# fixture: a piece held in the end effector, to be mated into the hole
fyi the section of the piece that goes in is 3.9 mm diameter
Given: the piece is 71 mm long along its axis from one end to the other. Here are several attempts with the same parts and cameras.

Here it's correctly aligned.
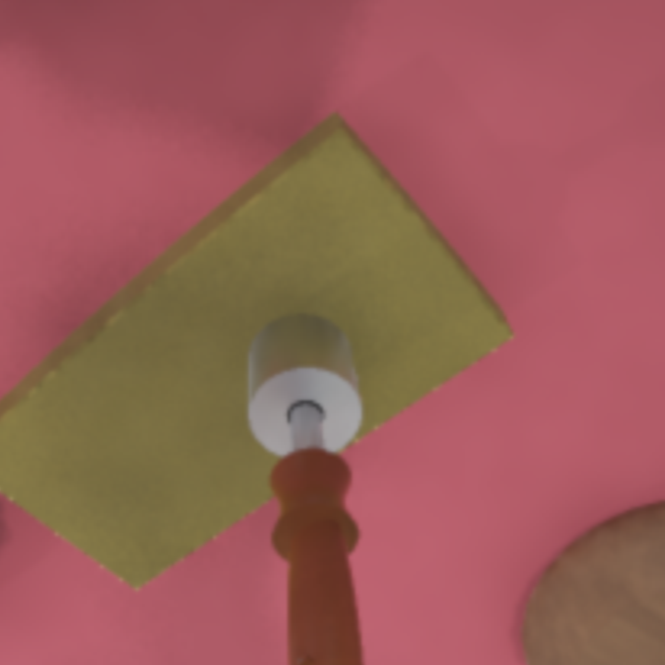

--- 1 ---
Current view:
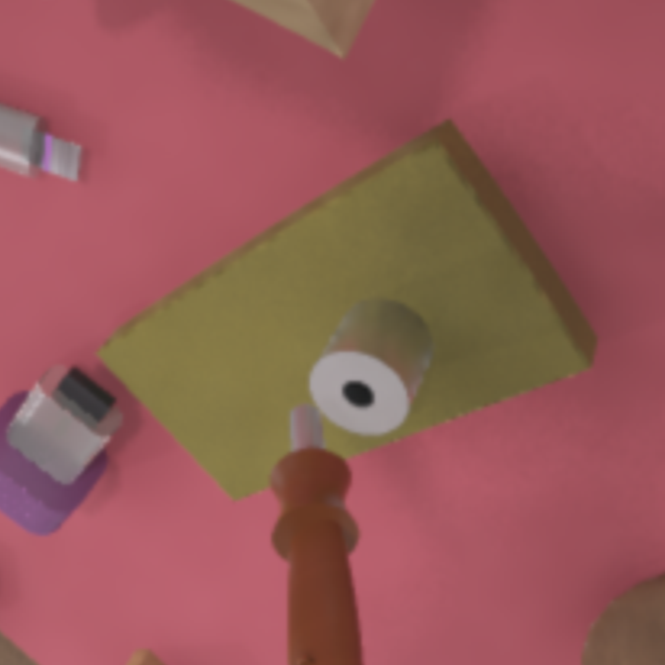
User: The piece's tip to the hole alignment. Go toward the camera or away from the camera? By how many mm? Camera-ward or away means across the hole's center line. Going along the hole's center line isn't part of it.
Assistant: 3 mm away
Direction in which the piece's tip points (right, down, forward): [0.00, -0.69, 0.72]

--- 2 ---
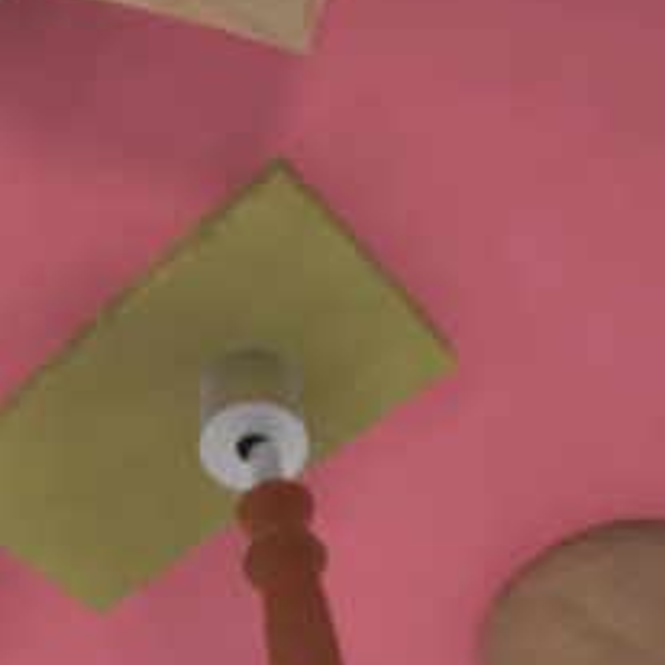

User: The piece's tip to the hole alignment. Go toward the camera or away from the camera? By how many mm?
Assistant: 0 mm
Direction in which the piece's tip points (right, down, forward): [-0.09, -0.62, 0.78]

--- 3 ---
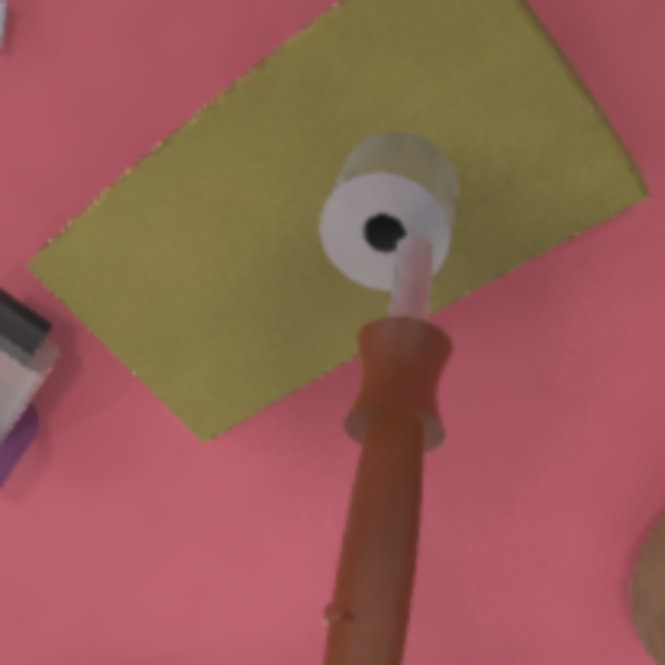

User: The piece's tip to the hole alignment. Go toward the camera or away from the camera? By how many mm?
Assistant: 1 mm away
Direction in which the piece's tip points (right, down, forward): [0.18, -0.92, 0.35]

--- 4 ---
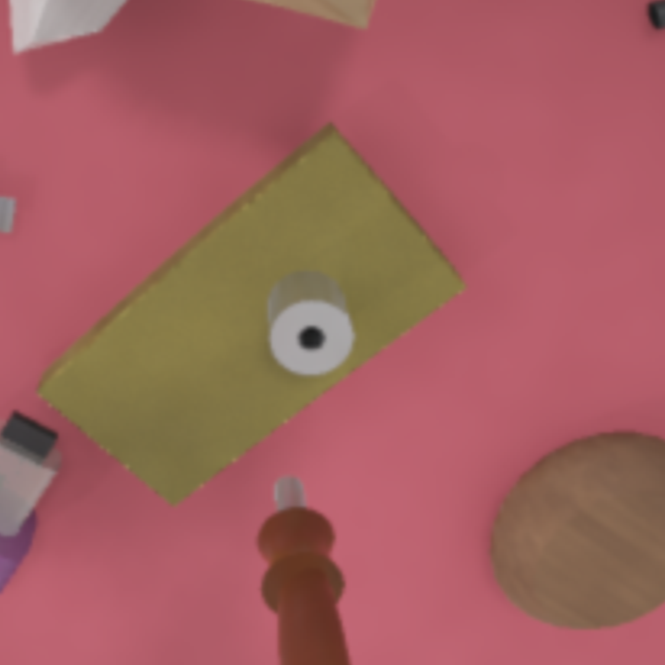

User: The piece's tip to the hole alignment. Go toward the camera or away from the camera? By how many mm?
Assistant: 0 mm
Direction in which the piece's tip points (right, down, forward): [-0.04, -0.55, 0.83]

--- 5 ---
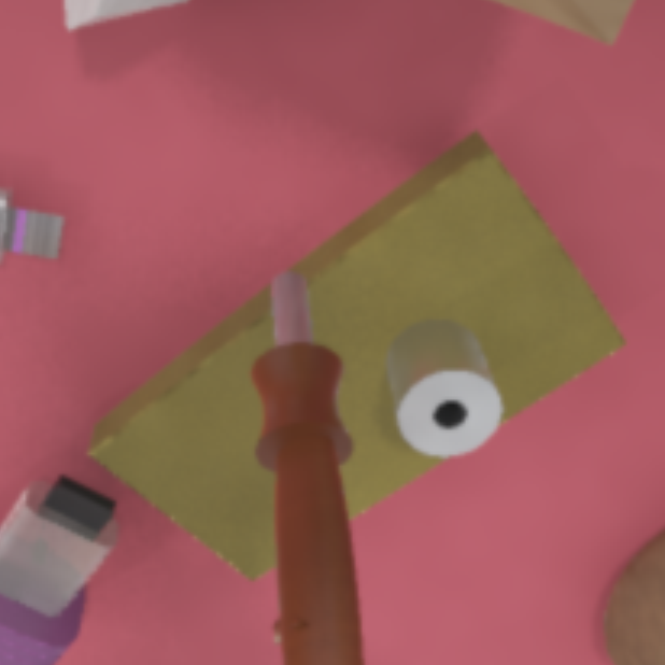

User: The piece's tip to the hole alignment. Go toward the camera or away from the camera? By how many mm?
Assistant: 29 mm away
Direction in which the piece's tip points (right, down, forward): [-0.04, -0.88, 0.47]

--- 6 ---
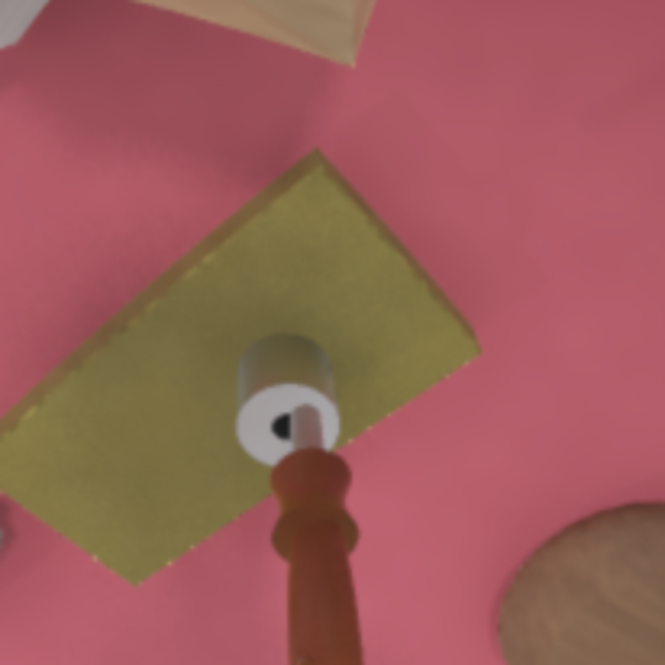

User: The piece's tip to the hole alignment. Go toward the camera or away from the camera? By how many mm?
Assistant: 8 mm away
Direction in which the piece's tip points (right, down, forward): [0.00, -0.69, 0.72]
